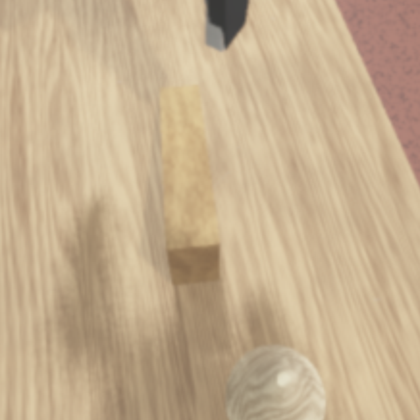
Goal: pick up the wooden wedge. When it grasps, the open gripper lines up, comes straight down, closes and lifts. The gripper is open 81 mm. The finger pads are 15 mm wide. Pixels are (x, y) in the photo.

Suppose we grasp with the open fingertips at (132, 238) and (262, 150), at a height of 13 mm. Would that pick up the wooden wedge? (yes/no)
yes
